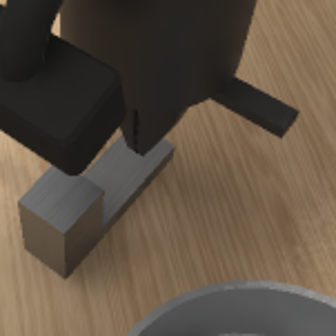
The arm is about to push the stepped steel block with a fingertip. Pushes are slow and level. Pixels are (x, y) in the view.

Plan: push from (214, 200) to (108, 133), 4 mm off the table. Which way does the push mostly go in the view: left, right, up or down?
left

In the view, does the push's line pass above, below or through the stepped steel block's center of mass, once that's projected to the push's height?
Above it

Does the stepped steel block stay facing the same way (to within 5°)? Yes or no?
No
